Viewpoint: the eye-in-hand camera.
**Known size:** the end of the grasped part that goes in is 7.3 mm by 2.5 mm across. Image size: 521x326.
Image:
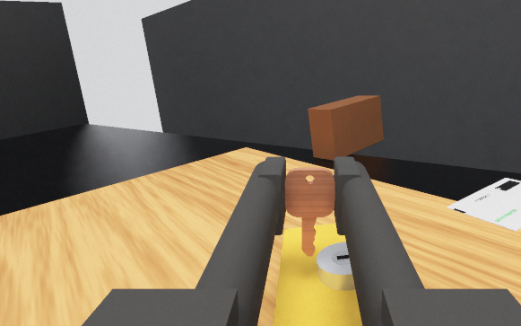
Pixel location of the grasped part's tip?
[309, 254]
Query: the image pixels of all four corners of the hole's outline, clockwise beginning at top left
[336, 256], [352, 254], [353, 257], [337, 259]
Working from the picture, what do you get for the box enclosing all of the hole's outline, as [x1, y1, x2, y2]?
[336, 254, 353, 259]
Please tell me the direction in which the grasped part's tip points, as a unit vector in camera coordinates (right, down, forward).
[0.00, 0.98, 0.17]
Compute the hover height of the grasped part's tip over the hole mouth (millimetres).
9.2 mm
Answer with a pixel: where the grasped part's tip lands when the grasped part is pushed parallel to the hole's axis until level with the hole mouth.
[312, 272]
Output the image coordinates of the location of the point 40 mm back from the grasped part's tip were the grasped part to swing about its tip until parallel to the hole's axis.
[299, 171]
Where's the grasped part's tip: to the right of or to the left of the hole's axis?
left
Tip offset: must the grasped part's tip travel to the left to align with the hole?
no
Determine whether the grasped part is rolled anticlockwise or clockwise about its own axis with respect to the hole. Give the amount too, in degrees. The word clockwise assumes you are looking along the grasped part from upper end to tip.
Unclear from this view: probably between 15 deg clockwise and 13 deg anticlockwise. I'd look again from closer, or from another side.
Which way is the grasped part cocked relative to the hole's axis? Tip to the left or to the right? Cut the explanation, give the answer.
left
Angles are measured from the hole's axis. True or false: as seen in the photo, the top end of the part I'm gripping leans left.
False
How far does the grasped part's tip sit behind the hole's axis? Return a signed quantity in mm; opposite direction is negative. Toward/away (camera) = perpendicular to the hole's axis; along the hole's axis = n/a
-9.7
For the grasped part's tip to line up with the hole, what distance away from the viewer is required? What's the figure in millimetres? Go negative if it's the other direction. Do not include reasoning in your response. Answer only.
9.7
